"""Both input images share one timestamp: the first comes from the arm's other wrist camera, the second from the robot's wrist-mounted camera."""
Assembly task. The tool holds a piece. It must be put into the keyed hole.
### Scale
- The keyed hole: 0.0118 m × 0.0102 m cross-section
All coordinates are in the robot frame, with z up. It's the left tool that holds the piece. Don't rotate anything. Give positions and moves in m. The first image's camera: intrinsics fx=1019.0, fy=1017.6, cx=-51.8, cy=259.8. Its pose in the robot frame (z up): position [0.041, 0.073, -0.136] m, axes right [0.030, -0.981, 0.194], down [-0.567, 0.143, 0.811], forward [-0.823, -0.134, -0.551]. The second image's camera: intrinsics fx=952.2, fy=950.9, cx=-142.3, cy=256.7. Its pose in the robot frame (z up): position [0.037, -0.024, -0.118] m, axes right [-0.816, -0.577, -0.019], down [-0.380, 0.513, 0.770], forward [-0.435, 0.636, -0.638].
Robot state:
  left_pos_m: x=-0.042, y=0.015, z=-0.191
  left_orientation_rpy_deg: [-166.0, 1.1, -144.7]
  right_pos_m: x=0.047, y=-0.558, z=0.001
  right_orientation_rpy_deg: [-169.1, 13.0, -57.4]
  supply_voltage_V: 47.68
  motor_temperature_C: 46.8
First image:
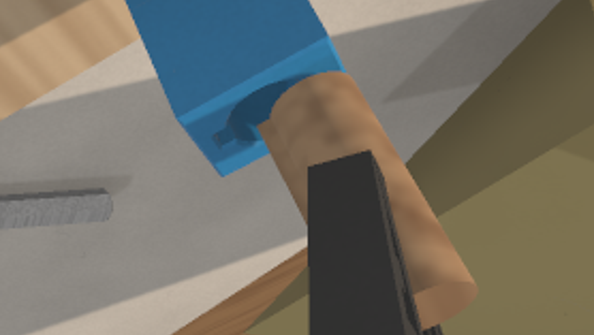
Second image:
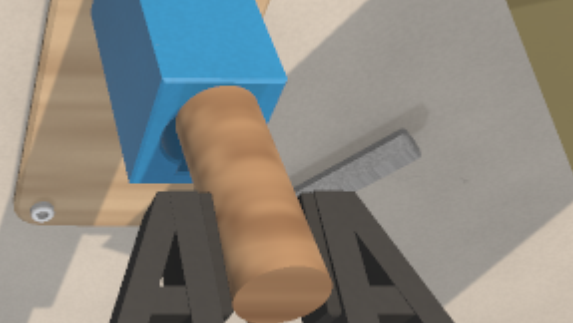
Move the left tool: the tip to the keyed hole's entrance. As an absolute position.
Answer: x=-0.045, y=0.019, z=-0.192
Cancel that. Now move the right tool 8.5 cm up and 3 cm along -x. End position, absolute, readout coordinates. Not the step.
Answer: x=0.017, y=-0.558, z=0.086
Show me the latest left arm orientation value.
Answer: [-166.0, 1.1, -144.7]
